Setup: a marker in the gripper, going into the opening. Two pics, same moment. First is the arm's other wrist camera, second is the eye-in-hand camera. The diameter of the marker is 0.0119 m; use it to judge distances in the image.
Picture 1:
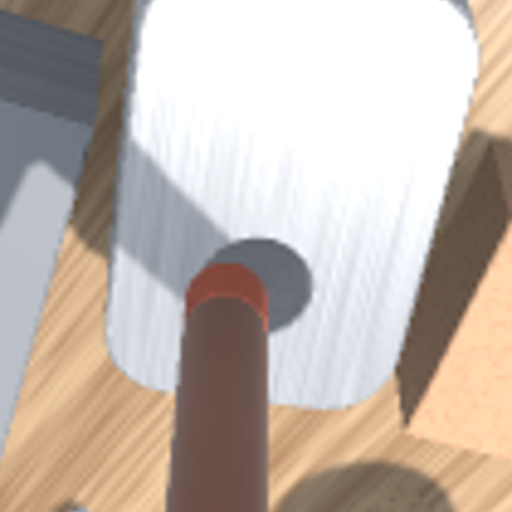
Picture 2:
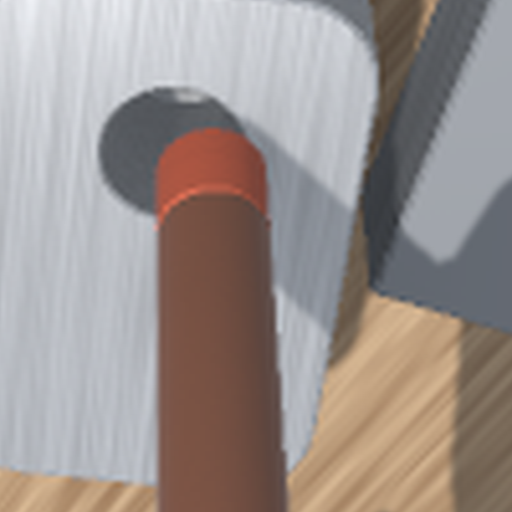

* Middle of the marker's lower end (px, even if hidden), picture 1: [226, 299]
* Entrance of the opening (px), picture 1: [255, 289]
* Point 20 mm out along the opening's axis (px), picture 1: [259, 371]
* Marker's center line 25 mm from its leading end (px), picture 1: [222, 376]
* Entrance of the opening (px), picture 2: [173, 155]
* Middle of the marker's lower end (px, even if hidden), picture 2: [211, 167]
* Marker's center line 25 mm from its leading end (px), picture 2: [216, 312]
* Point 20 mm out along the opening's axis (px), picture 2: [166, 238]
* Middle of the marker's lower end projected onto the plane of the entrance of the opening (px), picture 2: [212, 156]
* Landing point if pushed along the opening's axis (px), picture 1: [226, 287]

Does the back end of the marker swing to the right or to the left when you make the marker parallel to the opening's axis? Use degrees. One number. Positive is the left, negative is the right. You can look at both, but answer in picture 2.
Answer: 3

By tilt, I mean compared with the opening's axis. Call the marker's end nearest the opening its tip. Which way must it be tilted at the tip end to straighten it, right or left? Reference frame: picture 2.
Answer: right

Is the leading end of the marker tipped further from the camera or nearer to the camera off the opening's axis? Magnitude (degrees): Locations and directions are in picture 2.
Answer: Nearer, 10°

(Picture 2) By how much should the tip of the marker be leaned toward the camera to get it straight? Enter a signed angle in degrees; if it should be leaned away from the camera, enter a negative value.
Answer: -10°

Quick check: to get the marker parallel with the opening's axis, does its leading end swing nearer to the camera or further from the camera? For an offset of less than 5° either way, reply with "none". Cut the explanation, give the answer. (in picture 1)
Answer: Nearer
